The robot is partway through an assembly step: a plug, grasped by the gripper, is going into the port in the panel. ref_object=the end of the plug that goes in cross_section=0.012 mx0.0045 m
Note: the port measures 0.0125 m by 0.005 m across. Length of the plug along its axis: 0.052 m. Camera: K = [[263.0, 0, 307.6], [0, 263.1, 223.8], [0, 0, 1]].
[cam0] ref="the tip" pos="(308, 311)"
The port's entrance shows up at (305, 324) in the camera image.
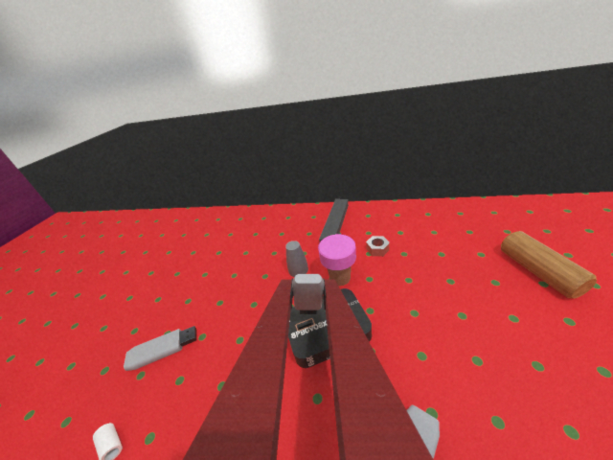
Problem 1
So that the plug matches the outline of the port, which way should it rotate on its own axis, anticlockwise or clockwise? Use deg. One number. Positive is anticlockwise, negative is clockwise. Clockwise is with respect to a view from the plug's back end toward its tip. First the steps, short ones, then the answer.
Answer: Across its tip, its midline runs from (299, 311) to (316, 311)
Matched to the port, that would run from (300, 314) to (315, 308)
So it's rolled about 19° clockwise
Answer: 19

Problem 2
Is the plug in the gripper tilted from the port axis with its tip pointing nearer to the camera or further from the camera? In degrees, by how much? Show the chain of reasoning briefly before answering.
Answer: Tip at (308, 311)
50 mm back along its center line: (308, 280)
If it were straight, that would be at (296, 261)
The difference has a component of 18.1 px nearer to the camera
At about 1.2 px/mm, that's 18.1 / 1.2 = 15.1 mm
Its back end leans asin(15.1 / 50) = 18° that way, so its tip points further from the camera
Answer: further, 18°

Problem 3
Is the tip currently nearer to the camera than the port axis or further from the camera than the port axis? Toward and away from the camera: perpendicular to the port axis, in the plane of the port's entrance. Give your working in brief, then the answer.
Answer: Tip at (308, 311), port at (305, 324)
Gap along the axis ≈ 11.0 mm
Pushed straight in, it lands at (310, 320)
Its miss has a component of 2.6 px further from the camera
Scale that way ≈ 1.17 px/mm
Offset = 2.6 / 1.17 = 2.2 mm
Answer: further

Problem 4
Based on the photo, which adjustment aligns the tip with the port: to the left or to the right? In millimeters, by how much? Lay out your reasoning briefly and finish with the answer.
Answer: Tip at (308, 311), port at (305, 324)
Gap along the axis ≈ 11.0 mm
Pushed straight in, it lands at (310, 320)
Its miss has a component of 5.9 px to the right
Scale that way ≈ 1.35 px/mm
Offset = 5.9 / 1.35 = 4.4 mm
Answer: left, 4.4 mm

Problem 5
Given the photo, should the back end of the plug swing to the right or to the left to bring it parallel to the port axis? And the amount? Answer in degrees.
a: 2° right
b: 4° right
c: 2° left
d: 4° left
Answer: d
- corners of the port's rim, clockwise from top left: (296, 325), (312, 318), (314, 324), (298, 330)
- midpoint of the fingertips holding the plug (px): (308, 285)
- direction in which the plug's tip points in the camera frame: [0.00, 0.62, 0.79]
